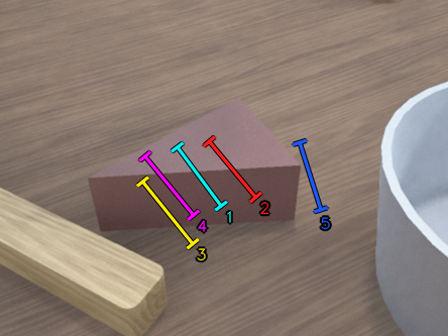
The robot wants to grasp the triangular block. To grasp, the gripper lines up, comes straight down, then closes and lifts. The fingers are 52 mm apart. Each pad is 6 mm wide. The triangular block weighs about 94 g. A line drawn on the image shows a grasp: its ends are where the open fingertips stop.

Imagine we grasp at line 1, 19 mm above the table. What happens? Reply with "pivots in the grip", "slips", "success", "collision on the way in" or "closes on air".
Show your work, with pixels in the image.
Open fingertips: (177, 147) and (221, 205)
Way in: clear.
The fingers overlap it by 16 mm from their tips.
Width at the pads: 39 mm
Once gripped, the pads press on it about 20° from head-on.
Weight: about 94 g
Center of mass: (211, 171), 8 mm horizontally from the middle of where it's gripped
The pads can hold that.
Answer: success
